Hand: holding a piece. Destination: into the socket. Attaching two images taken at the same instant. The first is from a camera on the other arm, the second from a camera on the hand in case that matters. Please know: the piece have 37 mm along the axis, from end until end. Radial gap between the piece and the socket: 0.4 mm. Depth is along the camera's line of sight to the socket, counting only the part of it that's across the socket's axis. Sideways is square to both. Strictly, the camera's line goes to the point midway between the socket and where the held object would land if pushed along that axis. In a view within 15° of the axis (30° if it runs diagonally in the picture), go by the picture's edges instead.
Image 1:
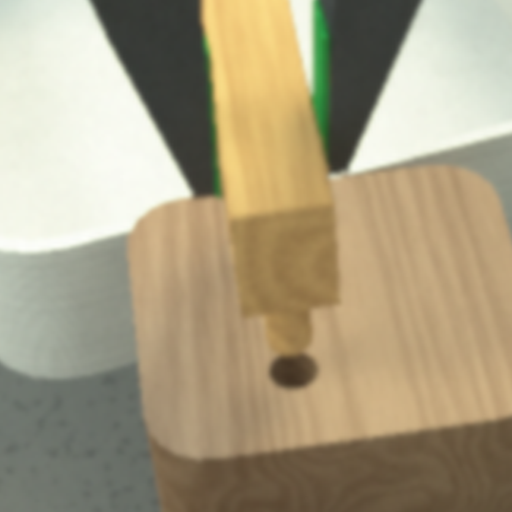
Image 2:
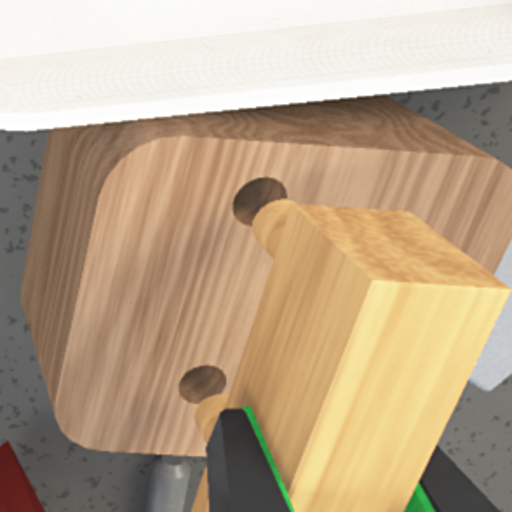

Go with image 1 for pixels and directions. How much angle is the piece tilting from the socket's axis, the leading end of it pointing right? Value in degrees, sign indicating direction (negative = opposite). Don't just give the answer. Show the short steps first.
Leading end at (276, 264)
30 mm back along its center line: (263, 125)
If it were straight, that would be at (264, 126)
The difference has a component of 1.5 px left
At about 6.54 px/mm, that's 1.5 / 6.54 = 0.2 mm
Its back end leans asin(0.2 / 30) = 0° that way
So: 0
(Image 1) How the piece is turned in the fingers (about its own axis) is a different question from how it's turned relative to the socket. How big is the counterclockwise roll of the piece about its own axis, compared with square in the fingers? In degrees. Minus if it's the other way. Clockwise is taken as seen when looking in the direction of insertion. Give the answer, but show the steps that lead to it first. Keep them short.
Across its leading end, its midline runs from (254, 267) to (297, 262)
Square in the fingers, that would run from (255, 268) to (297, 260)
So it's rolled about 4° clockwise
So: -4
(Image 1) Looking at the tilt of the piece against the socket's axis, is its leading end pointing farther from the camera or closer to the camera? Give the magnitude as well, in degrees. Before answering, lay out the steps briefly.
If it were straight, the piece would be seen about 45° from end-on
It's seen about 45° from end-on
Its back end leans 45 - 45 = 0°
So: 0°
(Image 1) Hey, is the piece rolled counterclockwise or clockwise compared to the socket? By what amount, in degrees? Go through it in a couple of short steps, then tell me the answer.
Across its leading end, its midline runs from (254, 267) to (297, 262)
Matched to the socket, that would run from (254, 267) to (297, 262)
So it's rolled about 0°
So: 0°
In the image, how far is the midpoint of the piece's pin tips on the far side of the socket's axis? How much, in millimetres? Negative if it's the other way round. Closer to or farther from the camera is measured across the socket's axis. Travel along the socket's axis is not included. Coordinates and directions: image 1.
0.0
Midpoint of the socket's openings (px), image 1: (280, 294)
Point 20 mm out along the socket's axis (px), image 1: (273, 208)
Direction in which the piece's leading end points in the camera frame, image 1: [0.03, 0.68, 0.73]
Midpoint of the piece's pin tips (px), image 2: (244, 321)
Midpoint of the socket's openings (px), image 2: (229, 298)
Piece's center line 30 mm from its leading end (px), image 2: (331, 445)
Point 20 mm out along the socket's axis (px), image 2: (279, 369)
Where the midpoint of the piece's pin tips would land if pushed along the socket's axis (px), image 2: (227, 298)
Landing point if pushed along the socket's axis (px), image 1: (278, 294)
